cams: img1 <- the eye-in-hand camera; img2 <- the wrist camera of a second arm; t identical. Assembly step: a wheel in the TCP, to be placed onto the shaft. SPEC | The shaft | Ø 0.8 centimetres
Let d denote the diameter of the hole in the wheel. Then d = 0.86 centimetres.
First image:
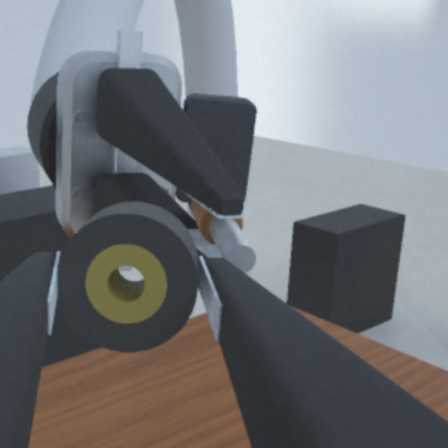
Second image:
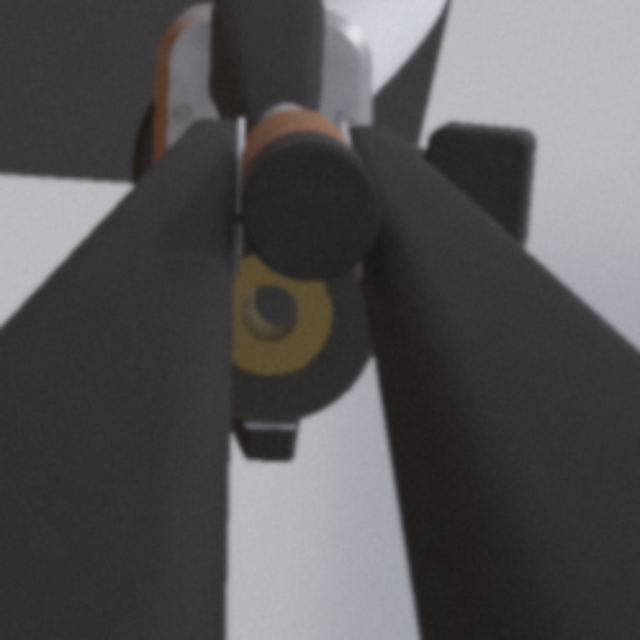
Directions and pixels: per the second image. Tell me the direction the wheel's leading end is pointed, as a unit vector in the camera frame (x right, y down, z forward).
[-0.08, -0.06, -0.99]
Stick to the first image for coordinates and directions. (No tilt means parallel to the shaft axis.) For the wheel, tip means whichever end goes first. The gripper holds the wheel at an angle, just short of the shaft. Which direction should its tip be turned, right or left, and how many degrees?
Left, 5.1 degrees
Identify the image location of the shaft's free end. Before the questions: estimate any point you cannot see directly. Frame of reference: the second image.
x=286, y=131
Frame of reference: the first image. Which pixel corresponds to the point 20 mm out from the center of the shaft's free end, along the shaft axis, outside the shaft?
x=255, y=287
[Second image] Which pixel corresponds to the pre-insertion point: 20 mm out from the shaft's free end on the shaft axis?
x=281, y=117
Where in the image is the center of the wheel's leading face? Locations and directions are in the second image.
x=270, y=313
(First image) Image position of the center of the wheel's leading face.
x=134, y=264
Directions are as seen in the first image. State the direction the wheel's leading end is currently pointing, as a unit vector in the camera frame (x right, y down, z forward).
[0.14, -0.19, 0.97]
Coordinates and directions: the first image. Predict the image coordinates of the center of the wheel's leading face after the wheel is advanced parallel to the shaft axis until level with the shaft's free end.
x=133, y=260
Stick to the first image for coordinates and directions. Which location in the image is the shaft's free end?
x=240, y=259
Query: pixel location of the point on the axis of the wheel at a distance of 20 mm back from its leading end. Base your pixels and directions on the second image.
x=279, y=300
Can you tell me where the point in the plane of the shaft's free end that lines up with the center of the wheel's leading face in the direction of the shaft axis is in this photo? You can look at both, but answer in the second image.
x=270, y=319
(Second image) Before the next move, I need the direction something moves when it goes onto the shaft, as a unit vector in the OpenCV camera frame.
[0.02, 0.09, -1.00]
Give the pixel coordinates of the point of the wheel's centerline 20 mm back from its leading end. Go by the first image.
x=126, y=283
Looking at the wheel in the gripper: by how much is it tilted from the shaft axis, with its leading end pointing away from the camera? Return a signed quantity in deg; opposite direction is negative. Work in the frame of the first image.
8.7
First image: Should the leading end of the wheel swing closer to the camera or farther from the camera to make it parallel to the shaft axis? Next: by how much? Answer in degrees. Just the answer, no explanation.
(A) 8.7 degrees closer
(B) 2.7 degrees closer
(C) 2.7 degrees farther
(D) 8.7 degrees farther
A
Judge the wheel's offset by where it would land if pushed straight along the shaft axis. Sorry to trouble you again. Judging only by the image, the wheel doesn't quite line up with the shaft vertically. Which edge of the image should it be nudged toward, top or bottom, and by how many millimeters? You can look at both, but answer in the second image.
Top, 28 mm
